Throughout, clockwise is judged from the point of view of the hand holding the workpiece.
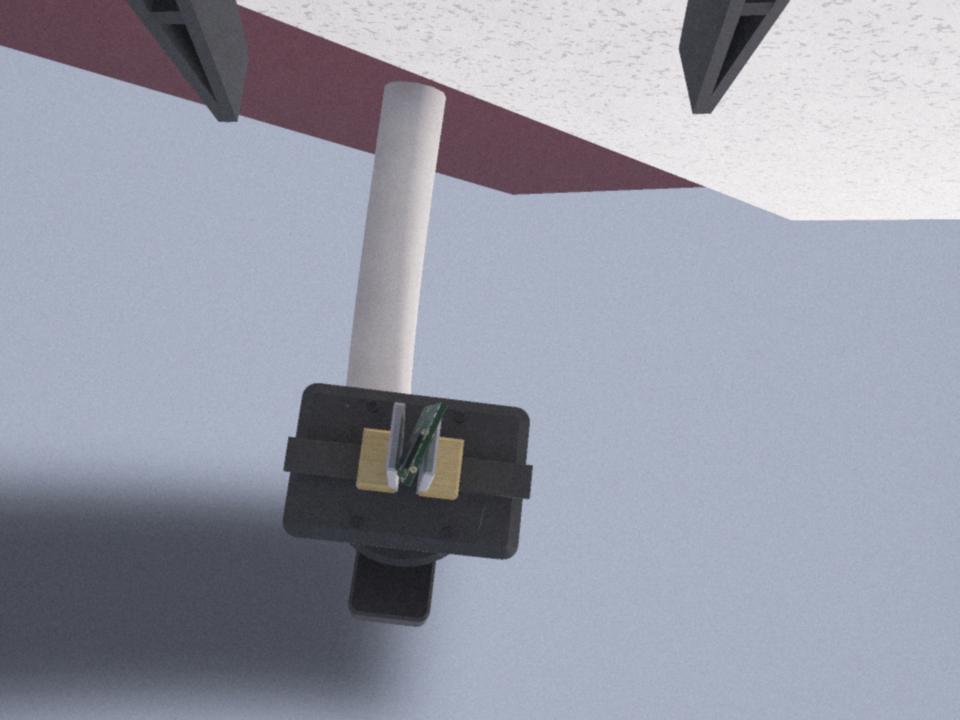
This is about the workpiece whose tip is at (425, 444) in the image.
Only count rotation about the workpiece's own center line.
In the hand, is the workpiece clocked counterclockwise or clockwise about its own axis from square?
counterclockwise

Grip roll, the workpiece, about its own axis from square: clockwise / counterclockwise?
counterclockwise
